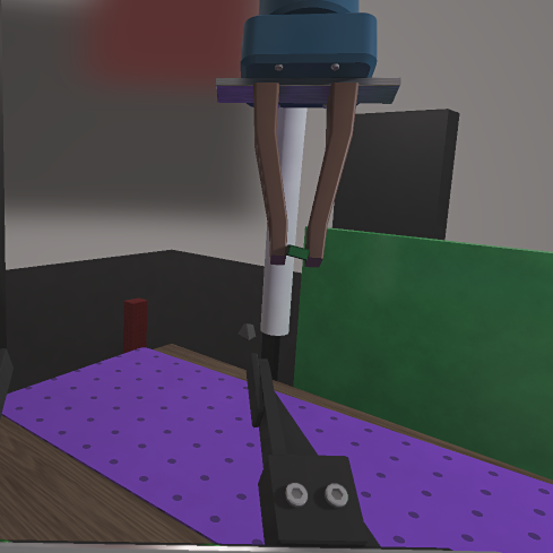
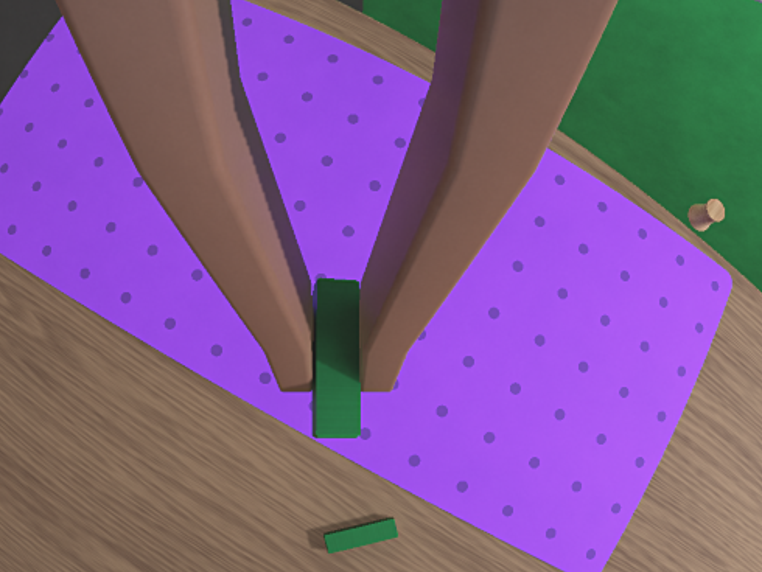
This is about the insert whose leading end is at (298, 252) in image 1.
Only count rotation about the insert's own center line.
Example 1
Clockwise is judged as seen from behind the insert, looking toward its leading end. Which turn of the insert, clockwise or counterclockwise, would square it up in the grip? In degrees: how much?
11.6 degrees clockwise
